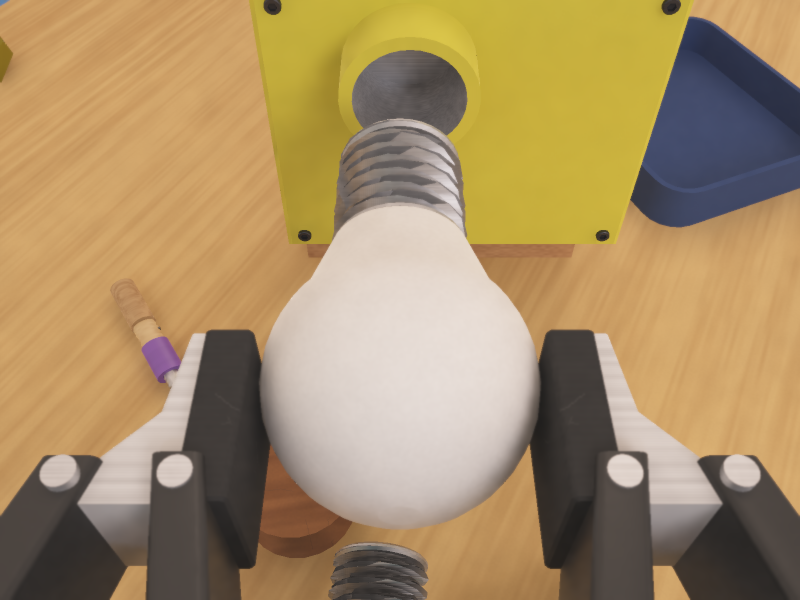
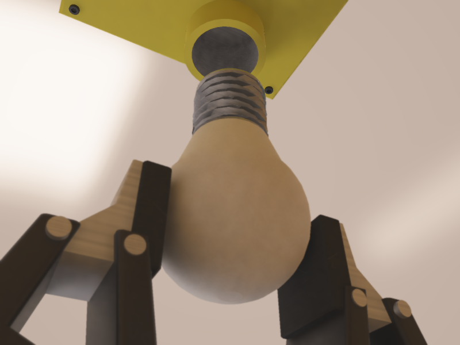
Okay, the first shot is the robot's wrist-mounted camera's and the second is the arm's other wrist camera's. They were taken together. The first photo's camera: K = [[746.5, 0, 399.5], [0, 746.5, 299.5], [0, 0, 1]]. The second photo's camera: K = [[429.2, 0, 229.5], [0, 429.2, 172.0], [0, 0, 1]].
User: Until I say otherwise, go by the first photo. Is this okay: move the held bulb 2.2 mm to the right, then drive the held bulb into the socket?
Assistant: Yes. It's already straight, so go ahead.
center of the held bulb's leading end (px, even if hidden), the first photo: (399, 165)
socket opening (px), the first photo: (409, 101)
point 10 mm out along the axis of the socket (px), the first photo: (409, 129)
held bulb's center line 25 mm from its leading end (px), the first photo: (399, 252)
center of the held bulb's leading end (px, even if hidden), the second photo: (230, 95)
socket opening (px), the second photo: (225, 56)
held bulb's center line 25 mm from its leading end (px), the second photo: (230, 145)
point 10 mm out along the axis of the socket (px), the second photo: (224, 72)
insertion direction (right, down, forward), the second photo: [0.00, -0.77, 0.64]
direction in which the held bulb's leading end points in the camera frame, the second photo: [0.00, -0.77, 0.64]
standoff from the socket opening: 22.2 mm
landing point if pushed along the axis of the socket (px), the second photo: (230, 58)
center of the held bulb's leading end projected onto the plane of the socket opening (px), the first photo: (399, 101)
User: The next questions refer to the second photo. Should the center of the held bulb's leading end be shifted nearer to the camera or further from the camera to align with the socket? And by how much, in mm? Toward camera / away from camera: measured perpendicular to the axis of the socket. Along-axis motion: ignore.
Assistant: 0.9 mm nearer
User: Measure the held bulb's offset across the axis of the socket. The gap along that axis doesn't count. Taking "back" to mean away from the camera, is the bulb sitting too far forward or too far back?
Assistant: too far back
